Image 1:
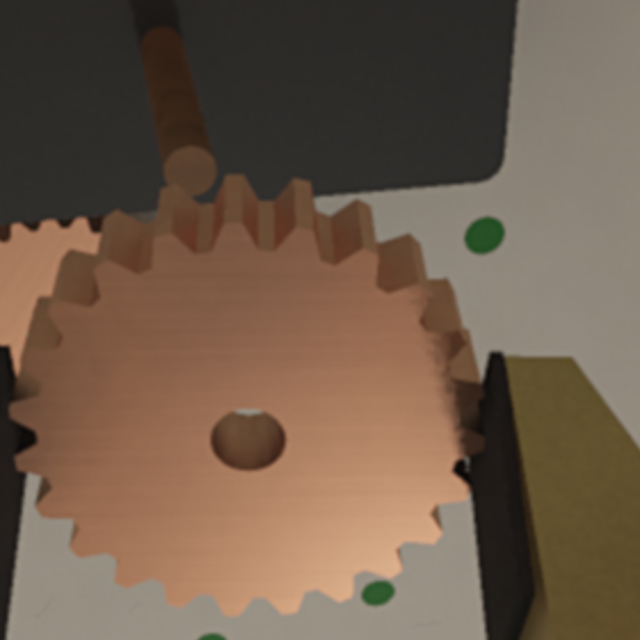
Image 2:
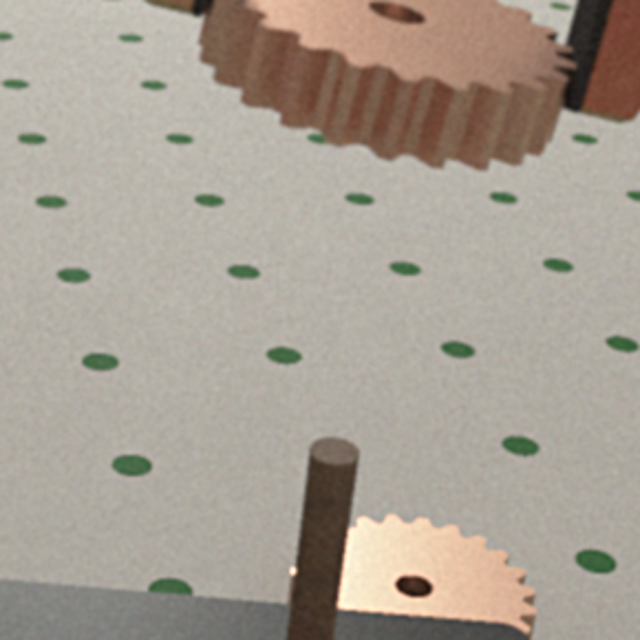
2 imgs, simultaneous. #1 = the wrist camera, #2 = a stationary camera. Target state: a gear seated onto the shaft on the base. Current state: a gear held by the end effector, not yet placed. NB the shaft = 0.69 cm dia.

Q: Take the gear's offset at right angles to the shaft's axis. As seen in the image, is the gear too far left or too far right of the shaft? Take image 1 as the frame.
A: Too far right

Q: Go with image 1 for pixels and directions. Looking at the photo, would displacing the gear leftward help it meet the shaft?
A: Yes

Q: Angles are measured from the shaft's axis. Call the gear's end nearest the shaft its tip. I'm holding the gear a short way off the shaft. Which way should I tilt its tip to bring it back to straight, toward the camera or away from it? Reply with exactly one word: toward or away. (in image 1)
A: toward

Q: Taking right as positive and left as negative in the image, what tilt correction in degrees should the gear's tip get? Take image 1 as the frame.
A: -8°
